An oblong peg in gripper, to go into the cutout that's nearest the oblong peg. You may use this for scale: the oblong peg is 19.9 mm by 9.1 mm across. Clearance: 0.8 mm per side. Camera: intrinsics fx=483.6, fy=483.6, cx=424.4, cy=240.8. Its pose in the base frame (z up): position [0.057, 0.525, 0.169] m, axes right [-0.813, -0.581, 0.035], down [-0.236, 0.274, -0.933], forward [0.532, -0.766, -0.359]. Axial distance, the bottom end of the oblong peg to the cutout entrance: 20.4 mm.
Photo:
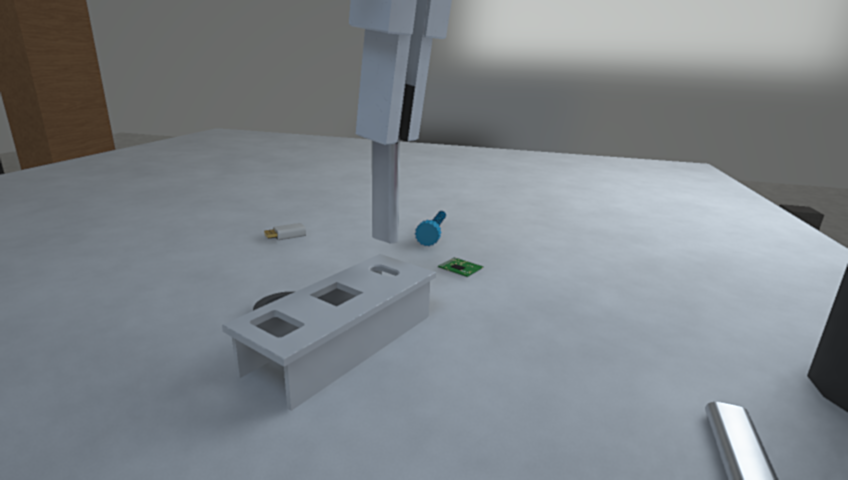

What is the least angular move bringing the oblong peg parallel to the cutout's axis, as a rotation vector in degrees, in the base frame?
[0, 0, 0]

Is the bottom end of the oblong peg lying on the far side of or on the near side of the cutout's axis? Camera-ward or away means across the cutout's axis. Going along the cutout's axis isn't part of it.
Far side

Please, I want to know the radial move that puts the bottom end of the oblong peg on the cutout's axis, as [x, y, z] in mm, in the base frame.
[-2.3, 3.8, 0.0]

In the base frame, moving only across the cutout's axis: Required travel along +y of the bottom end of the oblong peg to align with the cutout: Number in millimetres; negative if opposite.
+4

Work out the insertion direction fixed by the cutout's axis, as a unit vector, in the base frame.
[0.00, 0.00, -1.00]

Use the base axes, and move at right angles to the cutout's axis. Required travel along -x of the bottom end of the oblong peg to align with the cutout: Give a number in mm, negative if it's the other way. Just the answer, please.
+2
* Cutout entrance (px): [383, 270]
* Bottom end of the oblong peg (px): [385, 239]
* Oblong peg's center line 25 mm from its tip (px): [385, 203]
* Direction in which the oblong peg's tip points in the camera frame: [-0.04, 0.93, 0.36]
